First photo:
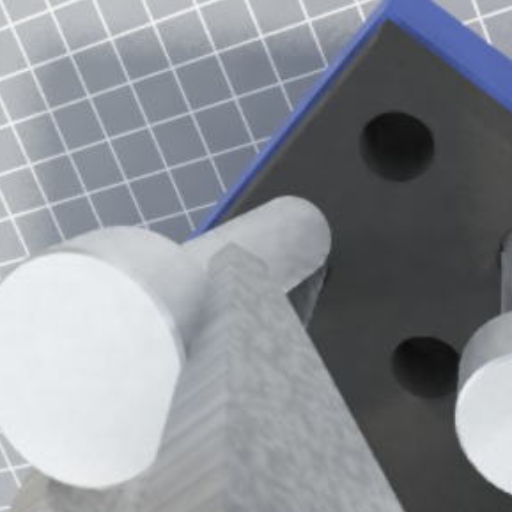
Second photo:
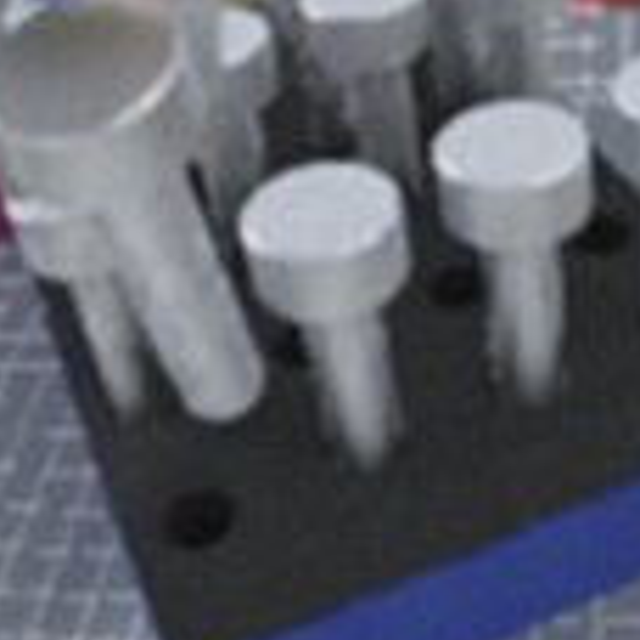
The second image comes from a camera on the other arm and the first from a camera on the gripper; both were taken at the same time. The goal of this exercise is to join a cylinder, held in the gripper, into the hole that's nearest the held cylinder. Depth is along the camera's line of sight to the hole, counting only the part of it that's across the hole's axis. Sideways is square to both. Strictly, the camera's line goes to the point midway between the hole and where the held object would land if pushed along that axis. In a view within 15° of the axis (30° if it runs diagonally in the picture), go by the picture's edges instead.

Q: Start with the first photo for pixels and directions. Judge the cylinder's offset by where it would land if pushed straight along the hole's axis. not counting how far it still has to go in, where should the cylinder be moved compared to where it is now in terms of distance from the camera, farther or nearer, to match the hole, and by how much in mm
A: nearer, 6.5 mm

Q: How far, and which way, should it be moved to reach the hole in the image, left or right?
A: 10.7 mm right

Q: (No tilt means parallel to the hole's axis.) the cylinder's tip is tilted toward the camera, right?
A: no

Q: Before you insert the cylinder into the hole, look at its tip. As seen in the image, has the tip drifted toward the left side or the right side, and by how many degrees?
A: The right side, 11.0 degrees

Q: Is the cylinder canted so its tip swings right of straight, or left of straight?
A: Right

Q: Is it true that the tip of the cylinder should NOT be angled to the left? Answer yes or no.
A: no
